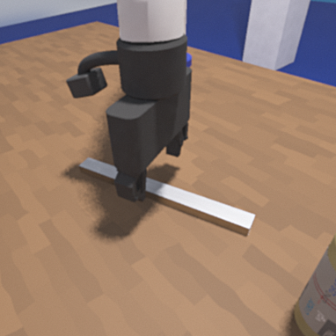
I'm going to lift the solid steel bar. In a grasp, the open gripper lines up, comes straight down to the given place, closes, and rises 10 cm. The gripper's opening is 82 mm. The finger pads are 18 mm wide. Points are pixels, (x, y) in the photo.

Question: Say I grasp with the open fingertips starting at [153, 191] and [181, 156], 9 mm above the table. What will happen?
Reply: A finger hits the solid steel bar on the way in.
